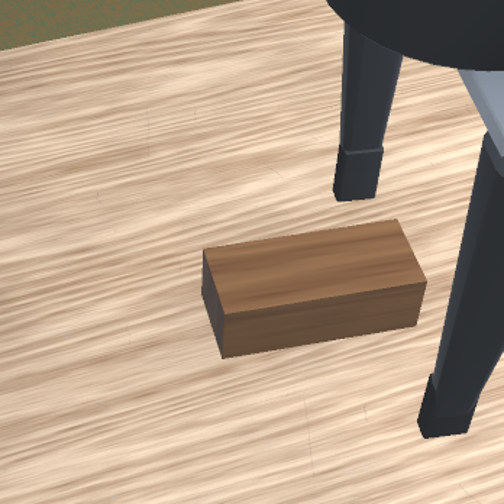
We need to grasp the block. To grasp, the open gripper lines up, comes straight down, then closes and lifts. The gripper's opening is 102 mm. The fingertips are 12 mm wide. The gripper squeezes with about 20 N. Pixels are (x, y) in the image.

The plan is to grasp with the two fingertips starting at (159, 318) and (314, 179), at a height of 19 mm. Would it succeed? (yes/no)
no
